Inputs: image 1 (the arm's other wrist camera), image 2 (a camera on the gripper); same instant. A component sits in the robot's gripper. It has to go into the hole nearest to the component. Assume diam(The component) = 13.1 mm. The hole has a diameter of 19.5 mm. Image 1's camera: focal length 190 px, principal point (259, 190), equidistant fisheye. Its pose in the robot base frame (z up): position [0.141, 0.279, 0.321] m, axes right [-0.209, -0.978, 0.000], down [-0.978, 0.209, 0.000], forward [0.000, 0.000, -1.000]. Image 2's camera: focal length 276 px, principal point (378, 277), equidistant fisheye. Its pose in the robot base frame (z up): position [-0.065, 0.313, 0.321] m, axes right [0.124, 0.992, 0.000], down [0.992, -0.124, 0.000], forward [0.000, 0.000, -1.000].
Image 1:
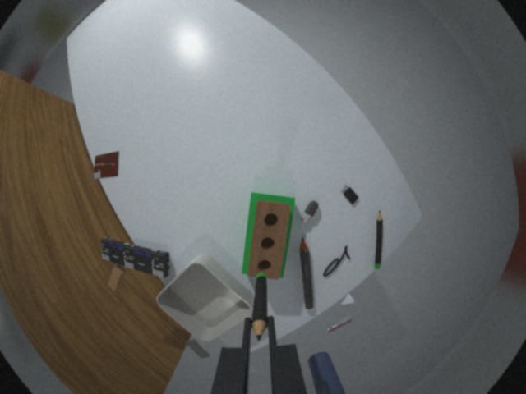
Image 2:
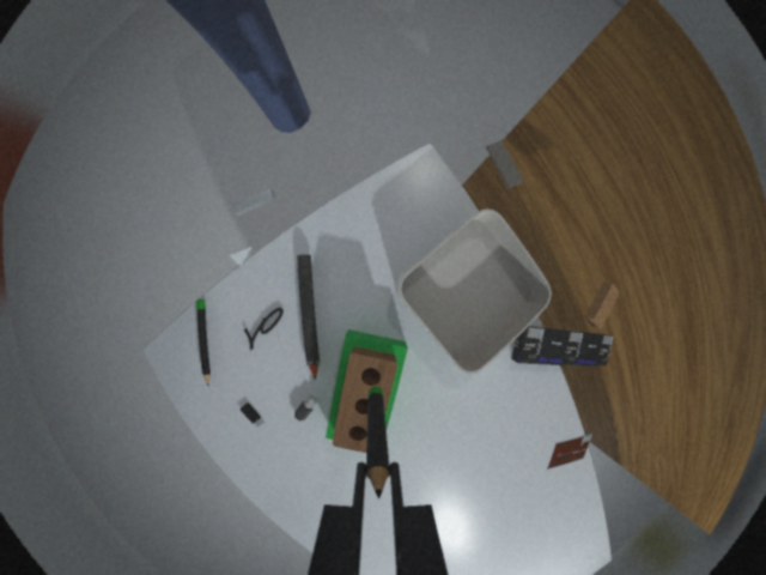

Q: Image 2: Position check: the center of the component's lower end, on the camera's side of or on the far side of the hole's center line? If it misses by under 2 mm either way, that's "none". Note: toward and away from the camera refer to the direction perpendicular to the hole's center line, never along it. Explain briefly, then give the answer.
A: Image 2: leading end at (375, 392), hole at (371, 376)
Image 1: leading end at (261, 276), hole at (264, 265)
Let g be the gap along the axis, d the offset away from image 2's camera, and s the offset to the right in image 2
s ≈ 4.9 mm
In image 2 it looks 13.7 mm out along the axis: 0.35 g + 0.94 d - 0.02 s = 13.7
In image 1 it looks 14.1 mm out along the axis: 0.39 g - 0.92 d - 0.02 s = 14.1
Solving: g = 37.8 mm, d = 0.6 mm
So: none
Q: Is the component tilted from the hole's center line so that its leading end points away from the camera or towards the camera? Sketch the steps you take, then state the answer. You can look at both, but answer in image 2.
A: If it were straight, the component would be seen about 24° from end-on
It's seen about 27° from end-on
Its tail end leans 27 - 24 = 3° away from the camera, so its leading end points towards the camera
So: Towards
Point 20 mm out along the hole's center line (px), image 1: (265, 271)
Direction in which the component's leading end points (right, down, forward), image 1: [0.02, 0.05, 1.00]
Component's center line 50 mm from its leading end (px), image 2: (376, 423)
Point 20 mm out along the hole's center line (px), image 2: (370, 384)
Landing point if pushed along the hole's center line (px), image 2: (375, 377)
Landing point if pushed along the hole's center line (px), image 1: (261, 265)
